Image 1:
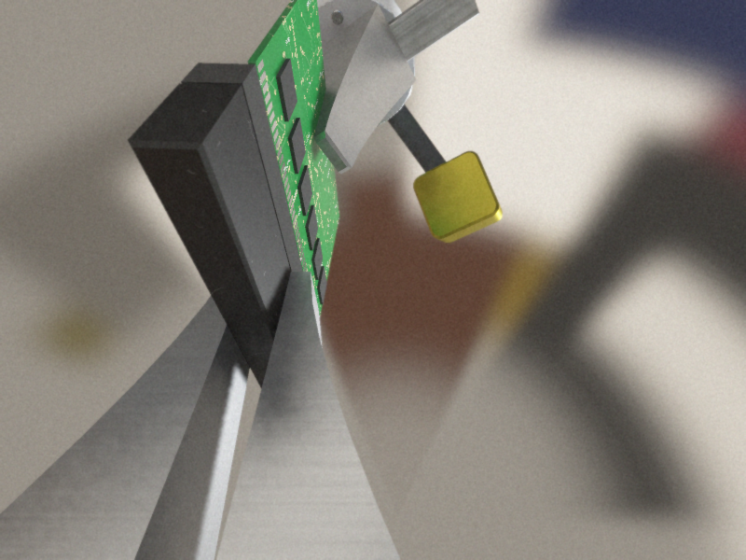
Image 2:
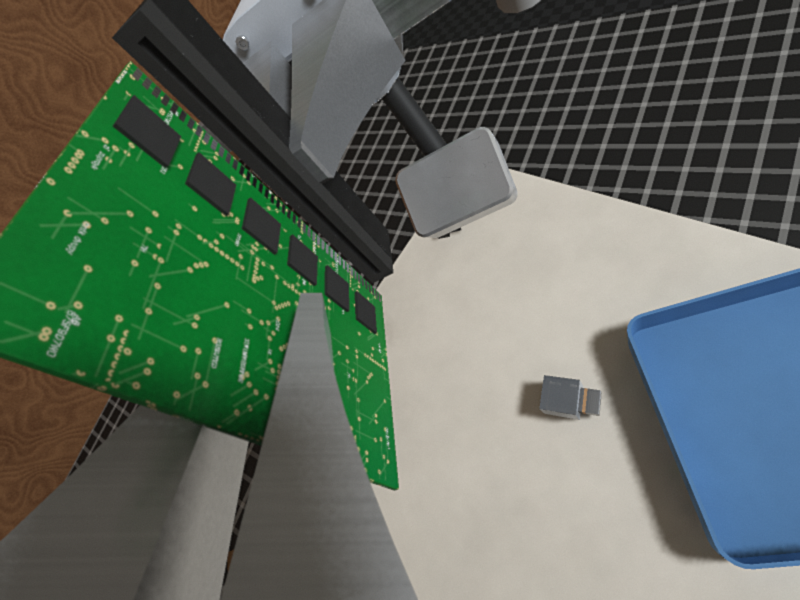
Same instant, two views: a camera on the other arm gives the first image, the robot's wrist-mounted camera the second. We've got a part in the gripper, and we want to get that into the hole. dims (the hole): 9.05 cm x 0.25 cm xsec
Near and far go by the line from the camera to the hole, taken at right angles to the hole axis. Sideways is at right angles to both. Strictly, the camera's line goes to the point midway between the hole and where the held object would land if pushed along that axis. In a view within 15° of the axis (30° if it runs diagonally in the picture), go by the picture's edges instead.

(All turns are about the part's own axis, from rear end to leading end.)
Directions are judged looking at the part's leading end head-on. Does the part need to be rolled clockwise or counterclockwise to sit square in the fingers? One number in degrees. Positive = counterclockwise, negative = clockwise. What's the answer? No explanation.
31
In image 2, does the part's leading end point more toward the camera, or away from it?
away
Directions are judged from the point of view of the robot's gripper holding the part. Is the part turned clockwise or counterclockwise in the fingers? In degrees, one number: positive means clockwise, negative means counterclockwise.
-31
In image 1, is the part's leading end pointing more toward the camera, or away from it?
toward
